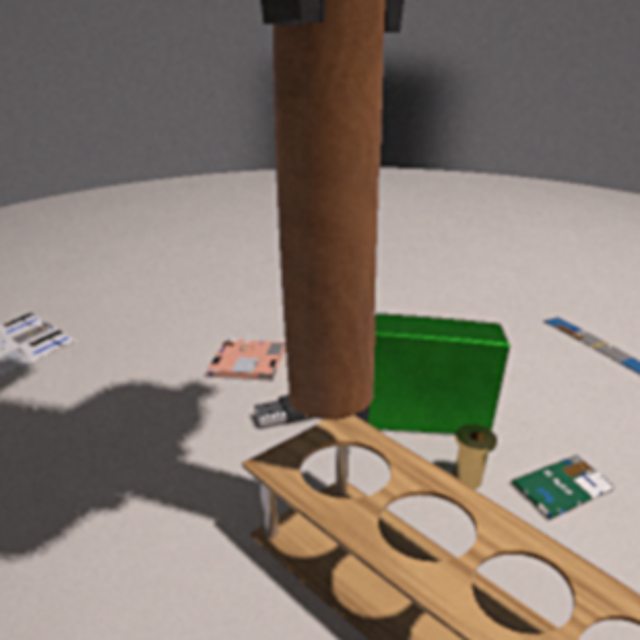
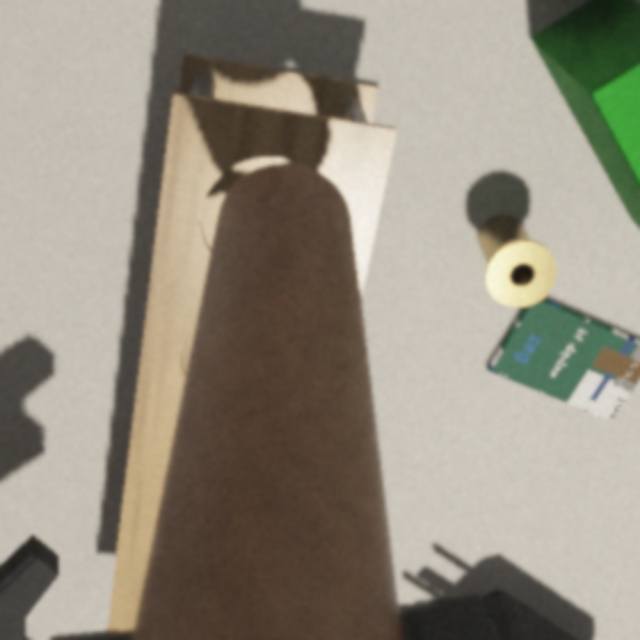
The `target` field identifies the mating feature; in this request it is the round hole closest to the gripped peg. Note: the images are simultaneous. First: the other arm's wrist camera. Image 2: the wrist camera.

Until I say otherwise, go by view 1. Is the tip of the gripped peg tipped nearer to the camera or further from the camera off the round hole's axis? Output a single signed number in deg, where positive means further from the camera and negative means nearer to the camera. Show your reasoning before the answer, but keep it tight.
If it were straight, the gripped peg would be seen about 58° from end-on
It's seen about 56° from end-on
Its back end leans 58 - 56 = 2° nearer to the camera, so its tip points further from the camera
Answer: 2
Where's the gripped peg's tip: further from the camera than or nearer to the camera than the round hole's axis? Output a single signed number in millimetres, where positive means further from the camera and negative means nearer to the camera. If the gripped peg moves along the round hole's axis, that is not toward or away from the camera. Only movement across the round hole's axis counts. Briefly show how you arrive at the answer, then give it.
View 1: tip at (330, 399), round hole at (345, 468)
View 2: tip at (285, 222), round hole at (269, 221)
Let g be the gap along the axis, d the offset away from view 1's camera, and s the offset to the right in view 1
s ≈ -5.2 mm
In view 1 it looks 20.6 mm out along the axis: 0.77 g + 0.63 d + 0.01 s = 20.6
In view 2 it looks 0.2 mm out along the axis: 0.39 g - 0.53 d + 0.75 s = 0.2
Solving: g = 20.7 mm, d = 7.5 mm
Answer: 7.5
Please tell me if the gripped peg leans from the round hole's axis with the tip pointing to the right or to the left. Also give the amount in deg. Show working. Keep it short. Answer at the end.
Tip at (330, 399)
50 mm back along its center line: (328, 240)
If it were straight, that would be at (335, 239)
The difference has a component of 7.0 px to the left
At about 3.86 px/mm, that's 7.0 / 3.86 = 1.8 mm
Its back end leans asin(1.8 / 50) = 2° that way, so its tip points to the right
Answer: 2 degrees right
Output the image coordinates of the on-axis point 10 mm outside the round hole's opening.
(346, 442)
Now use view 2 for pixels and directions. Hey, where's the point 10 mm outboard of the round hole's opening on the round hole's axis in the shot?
(270, 241)
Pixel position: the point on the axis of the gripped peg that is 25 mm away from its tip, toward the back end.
(283, 278)
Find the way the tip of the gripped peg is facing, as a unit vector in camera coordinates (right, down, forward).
[-0.09, -0.39, 0.92]
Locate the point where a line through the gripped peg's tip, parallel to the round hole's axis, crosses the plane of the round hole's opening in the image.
(282, 184)
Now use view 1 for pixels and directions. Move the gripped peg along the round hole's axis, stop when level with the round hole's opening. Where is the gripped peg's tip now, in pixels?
(329, 453)
